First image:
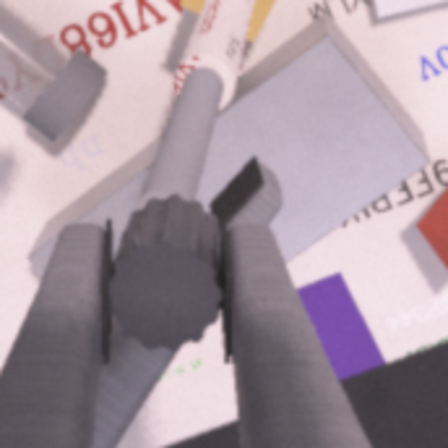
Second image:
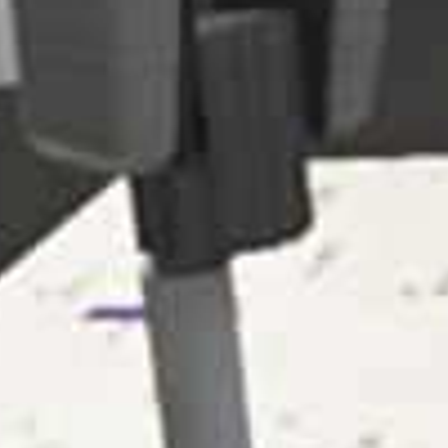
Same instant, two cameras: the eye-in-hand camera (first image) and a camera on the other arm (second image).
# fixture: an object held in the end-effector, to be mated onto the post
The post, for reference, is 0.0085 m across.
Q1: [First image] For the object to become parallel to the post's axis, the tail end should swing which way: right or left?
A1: left
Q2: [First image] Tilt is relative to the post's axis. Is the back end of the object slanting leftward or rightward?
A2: It slants rightward.
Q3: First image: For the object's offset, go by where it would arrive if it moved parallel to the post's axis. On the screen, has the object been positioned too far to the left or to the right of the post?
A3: It has been positioned too far to the right.
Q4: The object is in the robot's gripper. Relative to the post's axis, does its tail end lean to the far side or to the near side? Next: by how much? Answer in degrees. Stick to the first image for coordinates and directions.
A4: near side, 4°
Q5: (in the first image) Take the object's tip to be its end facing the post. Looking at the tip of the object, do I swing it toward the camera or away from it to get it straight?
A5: Toward
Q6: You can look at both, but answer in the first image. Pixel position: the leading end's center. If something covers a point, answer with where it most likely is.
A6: (173, 244)
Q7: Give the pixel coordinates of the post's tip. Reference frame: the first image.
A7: (162, 216)
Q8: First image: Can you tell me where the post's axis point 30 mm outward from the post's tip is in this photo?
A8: (130, 317)
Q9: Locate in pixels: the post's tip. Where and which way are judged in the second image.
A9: (183, 262)
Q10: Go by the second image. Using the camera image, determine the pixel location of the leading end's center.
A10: (225, 239)
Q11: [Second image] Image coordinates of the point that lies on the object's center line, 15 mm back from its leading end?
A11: (203, 64)
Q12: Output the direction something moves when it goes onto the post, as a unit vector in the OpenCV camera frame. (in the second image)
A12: [0.15, 0.91, 0.38]
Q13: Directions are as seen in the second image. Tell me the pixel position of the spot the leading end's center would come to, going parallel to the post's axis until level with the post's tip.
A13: (227, 260)
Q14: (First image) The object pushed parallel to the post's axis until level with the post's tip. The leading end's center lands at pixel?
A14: (175, 238)
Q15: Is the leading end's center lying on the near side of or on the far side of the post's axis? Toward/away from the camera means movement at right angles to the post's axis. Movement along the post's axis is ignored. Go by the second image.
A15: near side
